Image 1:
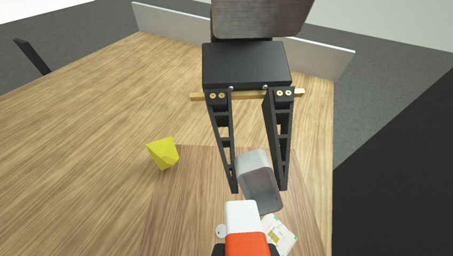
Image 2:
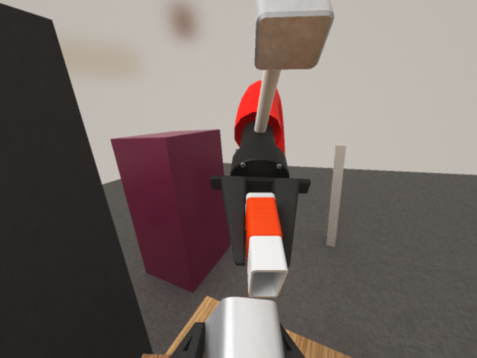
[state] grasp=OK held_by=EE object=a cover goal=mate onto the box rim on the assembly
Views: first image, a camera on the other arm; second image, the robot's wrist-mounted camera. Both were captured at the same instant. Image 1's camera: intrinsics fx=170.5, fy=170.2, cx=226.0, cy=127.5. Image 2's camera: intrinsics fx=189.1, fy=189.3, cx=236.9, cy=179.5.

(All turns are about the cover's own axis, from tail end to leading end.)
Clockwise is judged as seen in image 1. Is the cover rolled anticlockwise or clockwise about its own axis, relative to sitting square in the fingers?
anticlockwise
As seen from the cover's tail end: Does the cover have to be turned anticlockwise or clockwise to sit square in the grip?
anticlockwise
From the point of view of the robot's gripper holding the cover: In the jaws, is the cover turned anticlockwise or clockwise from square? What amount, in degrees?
18 degrees clockwise
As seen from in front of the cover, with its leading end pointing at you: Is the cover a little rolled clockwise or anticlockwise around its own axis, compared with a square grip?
anticlockwise
